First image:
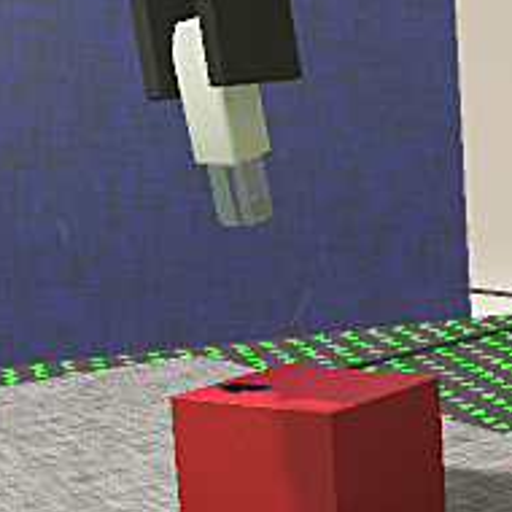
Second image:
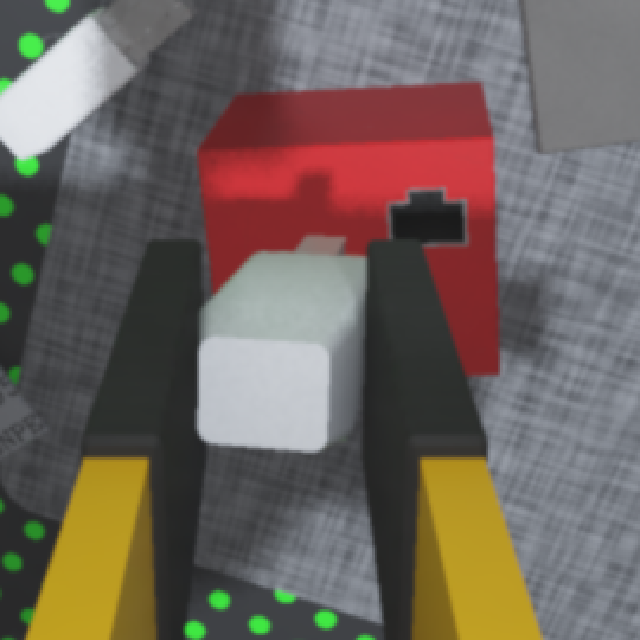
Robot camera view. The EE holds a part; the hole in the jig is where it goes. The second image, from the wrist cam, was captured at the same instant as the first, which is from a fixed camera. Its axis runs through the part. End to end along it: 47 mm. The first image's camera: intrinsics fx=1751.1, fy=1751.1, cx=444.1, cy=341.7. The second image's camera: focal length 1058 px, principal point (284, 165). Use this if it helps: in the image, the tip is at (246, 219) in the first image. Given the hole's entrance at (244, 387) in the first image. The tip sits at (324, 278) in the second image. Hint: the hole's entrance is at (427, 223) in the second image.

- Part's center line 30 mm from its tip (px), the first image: (220, 93)
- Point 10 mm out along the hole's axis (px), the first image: (241, 347)
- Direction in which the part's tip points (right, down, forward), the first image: [0.16, 0.93, 0.34]
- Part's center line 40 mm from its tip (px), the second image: (275, 370)
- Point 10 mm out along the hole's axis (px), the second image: (427, 246)
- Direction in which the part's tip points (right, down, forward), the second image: [0.15, -0.10, 0.98]
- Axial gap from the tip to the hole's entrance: 42.7 mm
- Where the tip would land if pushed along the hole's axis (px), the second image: (347, 174)
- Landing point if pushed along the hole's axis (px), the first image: (259, 399)
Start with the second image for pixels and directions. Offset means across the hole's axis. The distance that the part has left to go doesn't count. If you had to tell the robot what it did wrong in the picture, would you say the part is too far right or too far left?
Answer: I'd say it's too far left.
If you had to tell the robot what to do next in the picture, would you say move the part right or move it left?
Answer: I'd say move it right.
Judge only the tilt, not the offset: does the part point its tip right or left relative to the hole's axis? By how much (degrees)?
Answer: Right, 2.3 degrees
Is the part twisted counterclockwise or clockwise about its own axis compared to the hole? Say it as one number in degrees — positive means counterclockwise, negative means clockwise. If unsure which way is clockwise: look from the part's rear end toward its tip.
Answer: -4.8
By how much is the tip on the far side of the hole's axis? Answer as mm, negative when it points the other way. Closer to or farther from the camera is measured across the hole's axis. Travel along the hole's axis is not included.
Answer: -7.2
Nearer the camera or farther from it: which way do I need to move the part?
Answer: Farther from it.
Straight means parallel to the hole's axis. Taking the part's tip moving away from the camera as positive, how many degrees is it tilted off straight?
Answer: 11.5°
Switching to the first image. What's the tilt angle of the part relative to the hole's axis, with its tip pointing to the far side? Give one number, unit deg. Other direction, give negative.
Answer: 9.2
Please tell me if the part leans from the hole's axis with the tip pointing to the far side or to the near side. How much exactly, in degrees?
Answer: Far side, 9.2 degrees
